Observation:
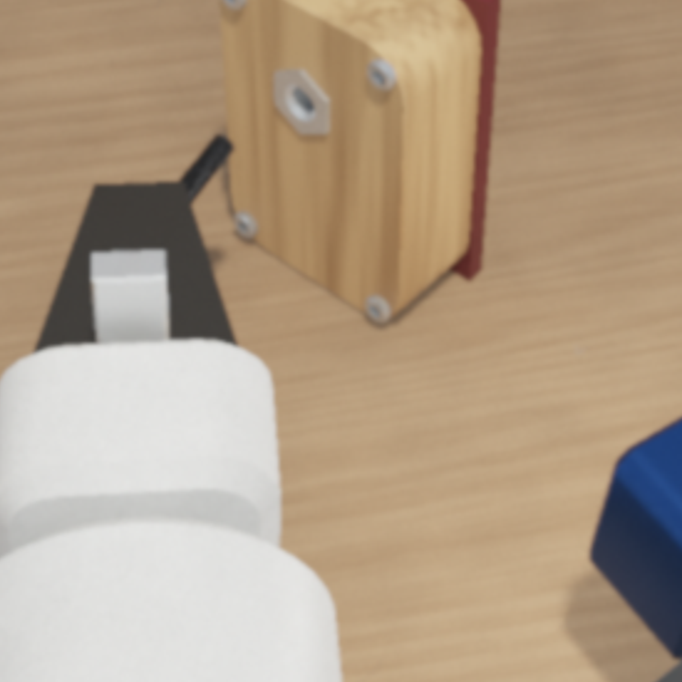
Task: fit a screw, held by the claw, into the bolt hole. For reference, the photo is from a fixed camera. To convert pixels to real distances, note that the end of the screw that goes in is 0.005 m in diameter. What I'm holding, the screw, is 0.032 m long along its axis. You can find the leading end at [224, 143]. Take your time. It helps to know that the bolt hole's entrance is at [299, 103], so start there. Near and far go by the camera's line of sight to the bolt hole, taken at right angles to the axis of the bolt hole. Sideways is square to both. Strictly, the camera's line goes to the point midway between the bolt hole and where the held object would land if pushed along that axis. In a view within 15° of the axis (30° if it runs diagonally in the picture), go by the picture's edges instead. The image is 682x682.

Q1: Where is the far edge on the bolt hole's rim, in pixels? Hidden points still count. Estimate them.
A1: [293, 108]

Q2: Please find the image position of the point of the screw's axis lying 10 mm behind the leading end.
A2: [197, 176]

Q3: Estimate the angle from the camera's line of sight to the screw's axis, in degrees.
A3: 57

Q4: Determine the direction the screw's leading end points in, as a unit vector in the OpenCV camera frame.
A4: [0.49, -0.63, 0.60]

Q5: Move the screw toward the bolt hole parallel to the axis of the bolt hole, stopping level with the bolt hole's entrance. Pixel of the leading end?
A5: [288, 97]

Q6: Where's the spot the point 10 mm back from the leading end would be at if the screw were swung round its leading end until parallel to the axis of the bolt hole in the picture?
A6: [188, 168]

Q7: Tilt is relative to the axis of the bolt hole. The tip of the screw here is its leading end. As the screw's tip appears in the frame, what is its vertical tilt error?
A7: Tip tilted up

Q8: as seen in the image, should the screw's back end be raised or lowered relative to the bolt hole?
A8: it should be raised.

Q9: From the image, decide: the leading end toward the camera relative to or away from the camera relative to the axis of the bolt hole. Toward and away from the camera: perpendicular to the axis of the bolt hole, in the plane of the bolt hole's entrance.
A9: away
